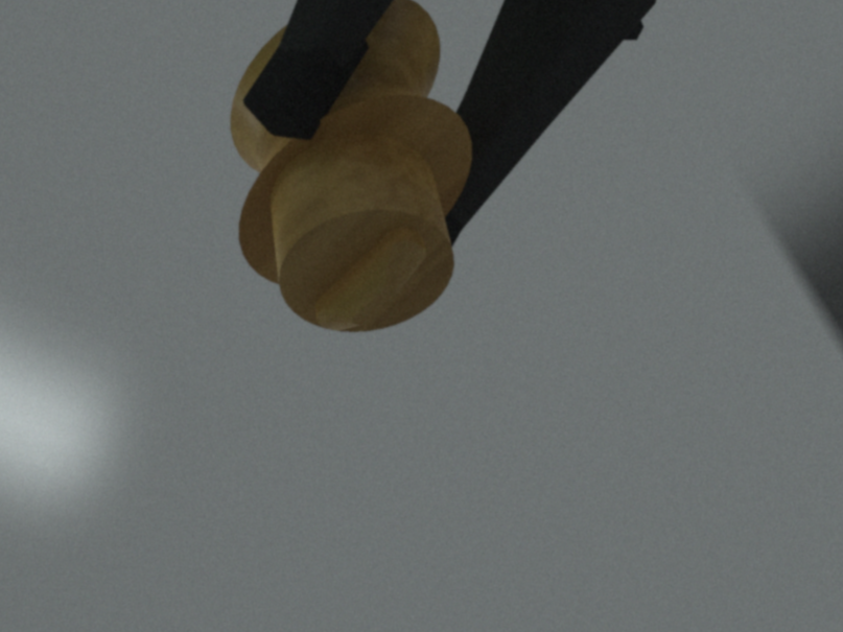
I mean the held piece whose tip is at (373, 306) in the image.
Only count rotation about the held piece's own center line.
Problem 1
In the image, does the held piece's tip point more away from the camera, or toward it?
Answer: Toward
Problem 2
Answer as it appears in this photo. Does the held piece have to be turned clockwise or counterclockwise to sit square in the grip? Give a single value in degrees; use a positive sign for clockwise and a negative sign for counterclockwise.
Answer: 19.7
